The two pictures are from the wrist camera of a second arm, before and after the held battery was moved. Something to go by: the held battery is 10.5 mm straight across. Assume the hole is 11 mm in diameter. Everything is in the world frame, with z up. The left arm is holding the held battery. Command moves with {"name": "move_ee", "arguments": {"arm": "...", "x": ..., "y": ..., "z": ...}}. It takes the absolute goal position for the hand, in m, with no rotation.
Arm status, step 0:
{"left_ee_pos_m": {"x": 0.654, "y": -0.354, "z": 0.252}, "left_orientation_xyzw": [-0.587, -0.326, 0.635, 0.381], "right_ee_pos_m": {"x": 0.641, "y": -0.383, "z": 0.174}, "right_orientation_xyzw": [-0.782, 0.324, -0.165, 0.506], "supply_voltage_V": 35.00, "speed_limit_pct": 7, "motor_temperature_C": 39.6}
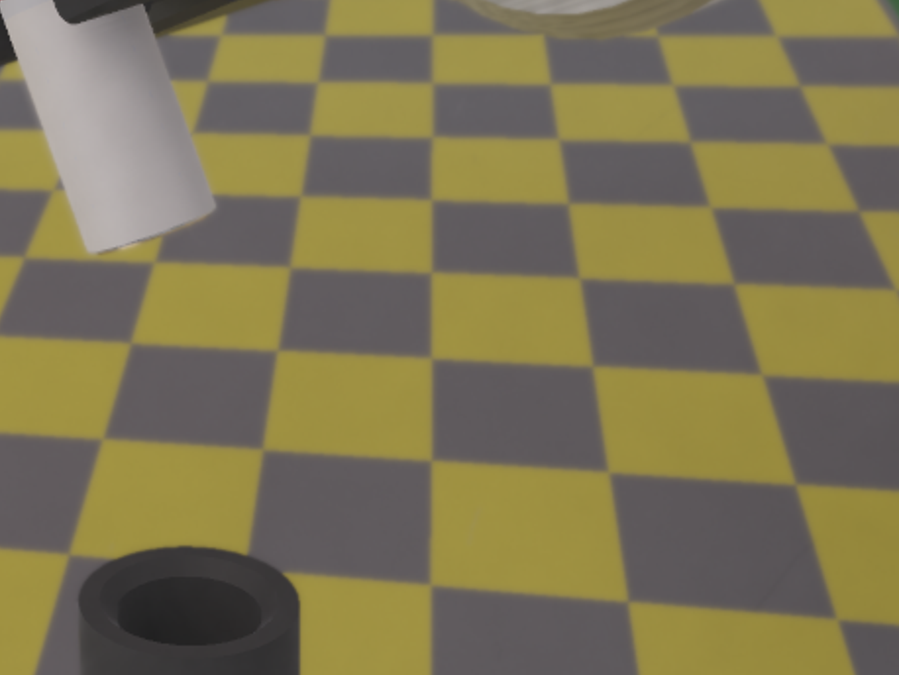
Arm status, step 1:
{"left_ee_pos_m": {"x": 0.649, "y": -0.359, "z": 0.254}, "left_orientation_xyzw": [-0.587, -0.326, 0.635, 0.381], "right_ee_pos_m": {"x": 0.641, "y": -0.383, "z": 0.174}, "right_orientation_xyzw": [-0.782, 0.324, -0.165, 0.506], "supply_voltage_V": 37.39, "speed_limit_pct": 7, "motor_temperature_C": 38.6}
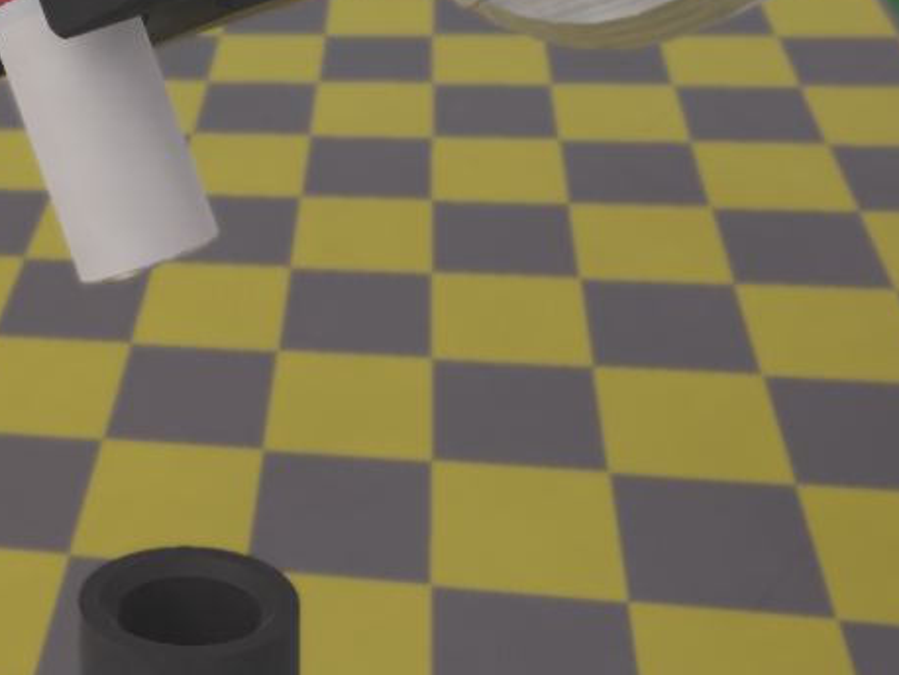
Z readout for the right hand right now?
0.174
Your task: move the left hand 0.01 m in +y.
{"name": "move_ee", "arguments": {"arm": "left", "x": 0.649, "y": -0.349, "z": 0.254}}
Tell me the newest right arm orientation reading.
[-0.782, 0.324, -0.165, 0.506]
